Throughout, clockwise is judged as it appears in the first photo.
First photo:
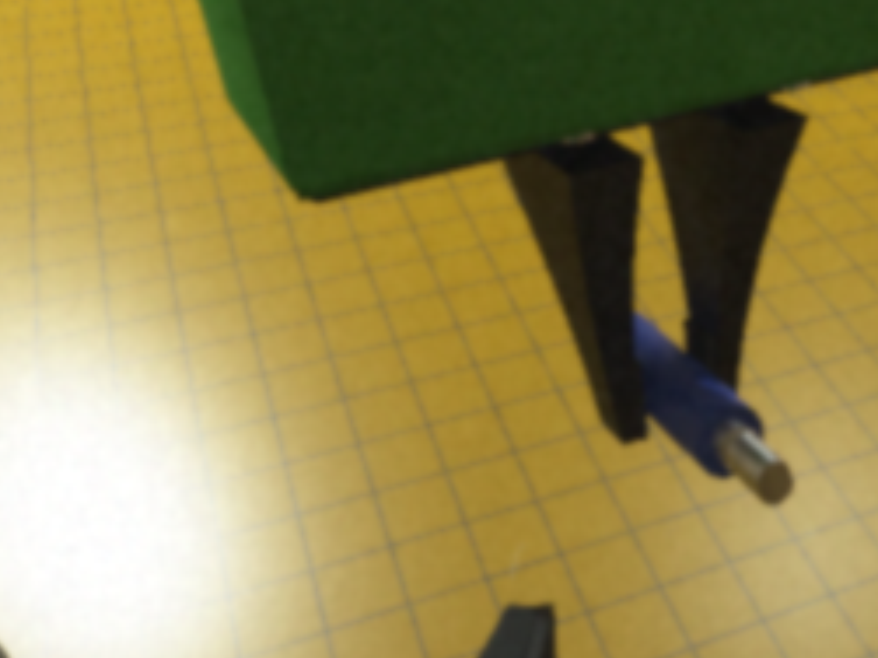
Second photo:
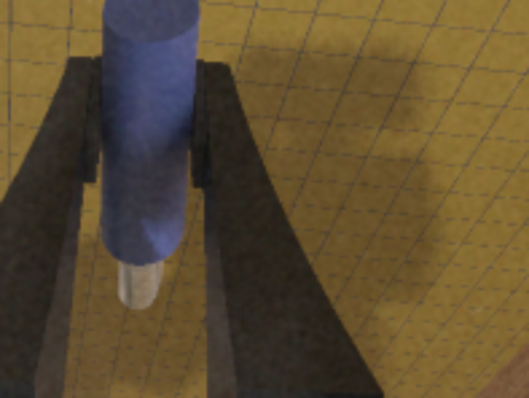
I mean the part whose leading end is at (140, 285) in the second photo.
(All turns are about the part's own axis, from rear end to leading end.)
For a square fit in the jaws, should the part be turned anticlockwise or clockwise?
Clockwise
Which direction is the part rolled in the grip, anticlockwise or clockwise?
Anticlockwise
